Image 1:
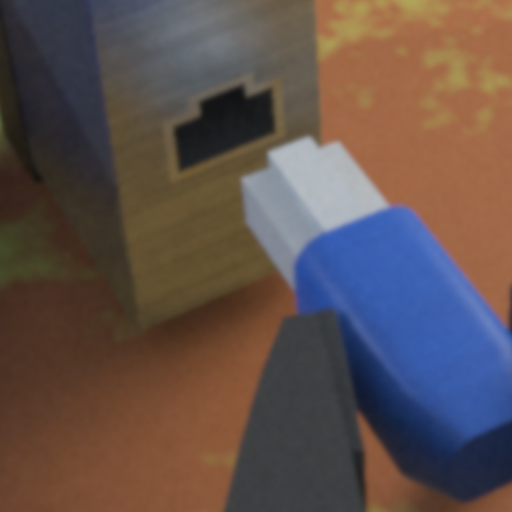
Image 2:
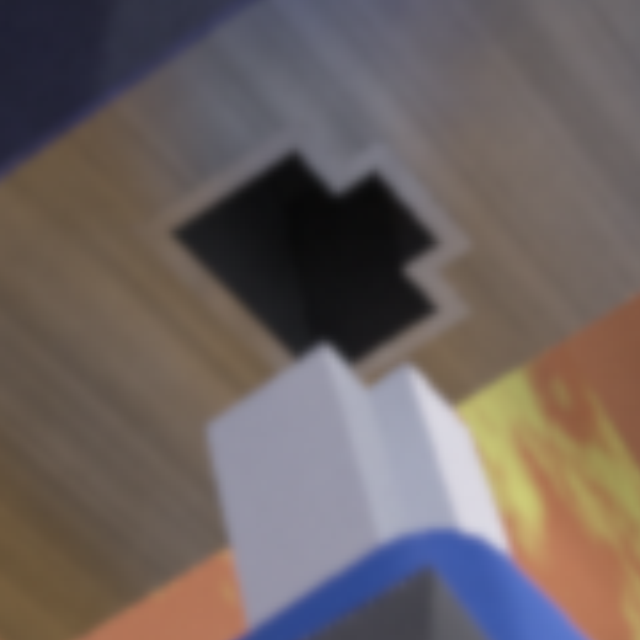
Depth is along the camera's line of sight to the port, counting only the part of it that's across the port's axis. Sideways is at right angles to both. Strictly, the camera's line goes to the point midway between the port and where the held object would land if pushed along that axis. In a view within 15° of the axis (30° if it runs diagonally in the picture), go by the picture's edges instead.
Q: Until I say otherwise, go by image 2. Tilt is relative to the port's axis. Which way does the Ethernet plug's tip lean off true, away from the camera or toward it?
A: Away
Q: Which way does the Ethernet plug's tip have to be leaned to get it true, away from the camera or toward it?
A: Toward
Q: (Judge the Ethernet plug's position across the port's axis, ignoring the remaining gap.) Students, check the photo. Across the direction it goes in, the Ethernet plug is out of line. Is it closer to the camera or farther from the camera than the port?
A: Farther
